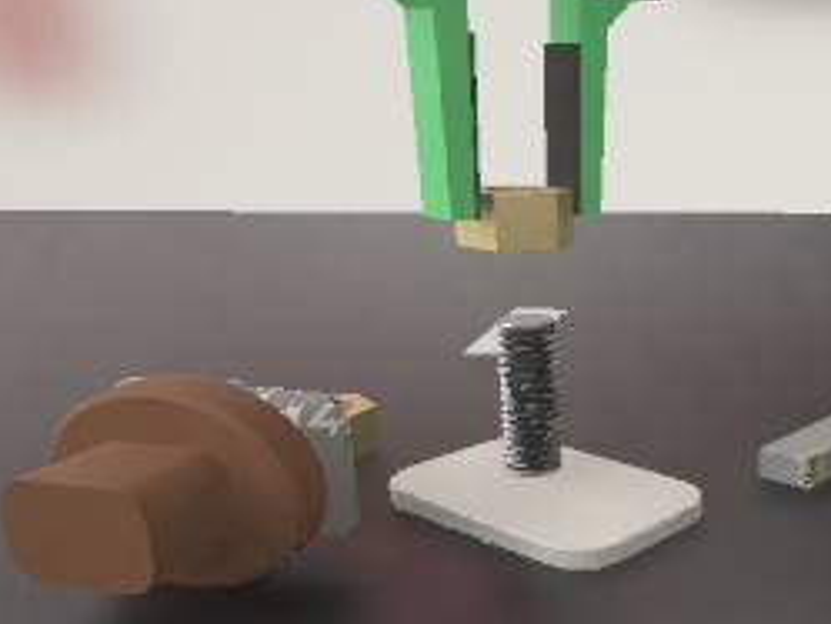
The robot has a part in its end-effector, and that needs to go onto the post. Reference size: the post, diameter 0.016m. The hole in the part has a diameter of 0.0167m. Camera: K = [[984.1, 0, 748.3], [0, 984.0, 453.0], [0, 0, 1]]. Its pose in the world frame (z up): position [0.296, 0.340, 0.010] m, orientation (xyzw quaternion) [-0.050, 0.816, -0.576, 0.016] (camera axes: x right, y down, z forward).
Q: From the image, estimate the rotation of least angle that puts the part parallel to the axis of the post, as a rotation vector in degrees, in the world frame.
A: [0, 0, 0]
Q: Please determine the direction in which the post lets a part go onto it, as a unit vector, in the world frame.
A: [0.00, 0.00, -1.00]
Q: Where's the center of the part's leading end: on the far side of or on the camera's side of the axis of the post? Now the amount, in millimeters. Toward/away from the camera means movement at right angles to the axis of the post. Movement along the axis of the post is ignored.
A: Unclear from this view: somewhere between 10.0 mm to the camera's side and 7.0 mm to the far side. I'd look again from closer, or from another side.
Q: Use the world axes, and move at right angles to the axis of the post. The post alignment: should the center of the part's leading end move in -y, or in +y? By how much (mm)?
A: Can't tell exactly from this view: probably between 6.0 mm -y and 4.0 mm +y. A closer look or another angle would help.
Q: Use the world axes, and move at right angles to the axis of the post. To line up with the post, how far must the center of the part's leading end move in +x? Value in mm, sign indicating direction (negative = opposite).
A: -1.0
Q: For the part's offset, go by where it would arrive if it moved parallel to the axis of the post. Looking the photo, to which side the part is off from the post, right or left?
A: Left
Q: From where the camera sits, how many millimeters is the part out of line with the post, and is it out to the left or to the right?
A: 1.7 mm, to the left
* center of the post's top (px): (527, 319)
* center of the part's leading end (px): (517, 244)
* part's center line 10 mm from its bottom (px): (515, 204)
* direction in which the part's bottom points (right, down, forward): [-0.03, 0.94, 0.34]
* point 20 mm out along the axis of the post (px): (523, 242)
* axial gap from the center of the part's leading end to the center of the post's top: 19.6 mm
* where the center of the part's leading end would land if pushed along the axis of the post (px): (520, 321)
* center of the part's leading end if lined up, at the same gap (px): (523, 243)
